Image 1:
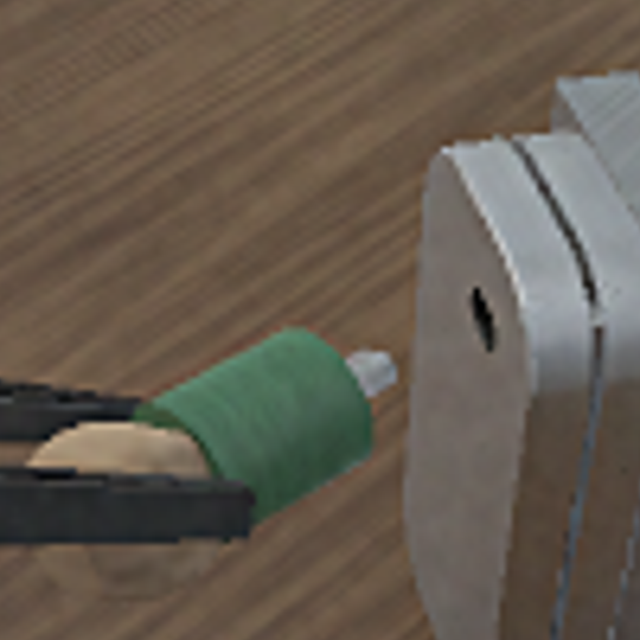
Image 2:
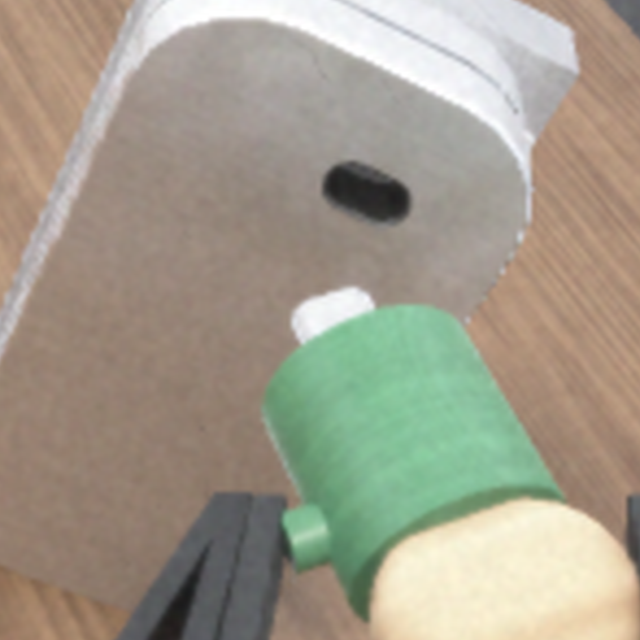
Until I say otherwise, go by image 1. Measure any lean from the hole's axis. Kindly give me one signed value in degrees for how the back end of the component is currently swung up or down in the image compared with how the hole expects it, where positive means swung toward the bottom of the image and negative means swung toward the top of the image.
+17°
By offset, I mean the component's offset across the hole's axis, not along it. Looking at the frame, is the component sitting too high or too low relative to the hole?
Too low
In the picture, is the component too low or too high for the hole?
It's too low in the picture.
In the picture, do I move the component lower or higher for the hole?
Move it higher in the picture.
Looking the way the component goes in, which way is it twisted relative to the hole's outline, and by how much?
Counterclockwise, 30°
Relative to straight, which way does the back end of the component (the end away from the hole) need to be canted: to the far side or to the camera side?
Far side
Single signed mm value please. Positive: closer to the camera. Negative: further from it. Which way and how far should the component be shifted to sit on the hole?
3.7
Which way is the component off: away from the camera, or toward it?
away
